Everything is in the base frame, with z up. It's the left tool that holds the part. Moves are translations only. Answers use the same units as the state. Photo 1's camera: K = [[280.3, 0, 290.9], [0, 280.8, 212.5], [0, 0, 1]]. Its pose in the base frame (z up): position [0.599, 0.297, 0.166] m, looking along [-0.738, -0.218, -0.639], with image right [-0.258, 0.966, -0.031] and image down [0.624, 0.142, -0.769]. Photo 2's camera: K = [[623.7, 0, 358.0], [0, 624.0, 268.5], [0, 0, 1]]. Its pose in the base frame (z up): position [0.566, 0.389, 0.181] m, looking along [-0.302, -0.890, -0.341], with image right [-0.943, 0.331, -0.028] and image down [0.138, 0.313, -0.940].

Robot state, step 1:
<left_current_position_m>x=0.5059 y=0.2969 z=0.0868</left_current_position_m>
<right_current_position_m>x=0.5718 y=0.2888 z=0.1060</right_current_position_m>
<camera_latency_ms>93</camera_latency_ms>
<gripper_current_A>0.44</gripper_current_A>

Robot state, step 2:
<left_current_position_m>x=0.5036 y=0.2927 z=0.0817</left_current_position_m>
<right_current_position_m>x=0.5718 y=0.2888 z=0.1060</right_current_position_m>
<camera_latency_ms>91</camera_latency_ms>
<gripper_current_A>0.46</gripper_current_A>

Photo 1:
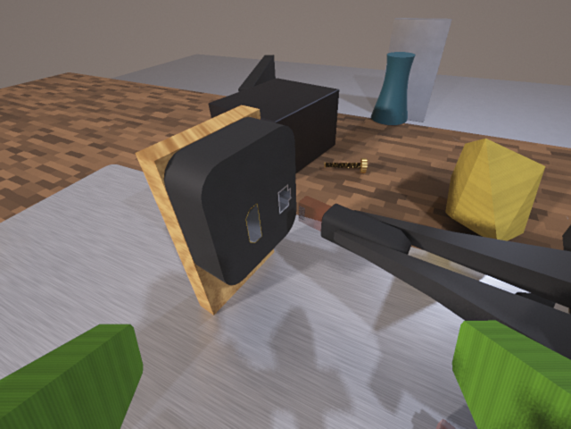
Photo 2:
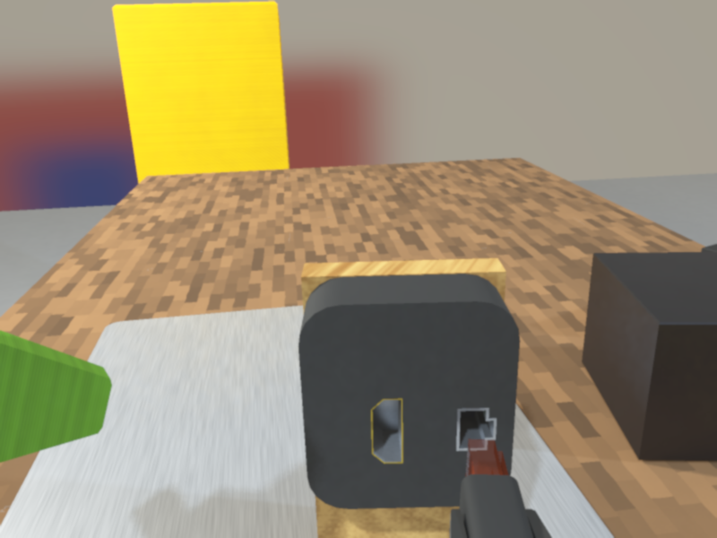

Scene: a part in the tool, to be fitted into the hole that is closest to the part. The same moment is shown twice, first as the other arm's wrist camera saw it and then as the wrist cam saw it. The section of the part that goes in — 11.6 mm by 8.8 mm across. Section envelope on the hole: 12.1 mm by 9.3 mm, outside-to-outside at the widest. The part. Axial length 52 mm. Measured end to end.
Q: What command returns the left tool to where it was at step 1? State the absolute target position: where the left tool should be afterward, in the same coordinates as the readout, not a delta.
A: x=0.5059 y=0.2969 z=0.0868
